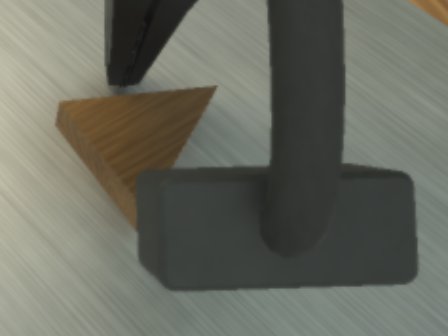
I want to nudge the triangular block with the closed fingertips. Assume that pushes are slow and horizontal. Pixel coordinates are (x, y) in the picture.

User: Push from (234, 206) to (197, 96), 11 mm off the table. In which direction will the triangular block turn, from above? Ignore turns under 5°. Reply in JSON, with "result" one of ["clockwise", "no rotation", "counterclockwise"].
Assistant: {"result": "counterclockwise"}

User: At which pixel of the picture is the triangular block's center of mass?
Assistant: (136, 141)
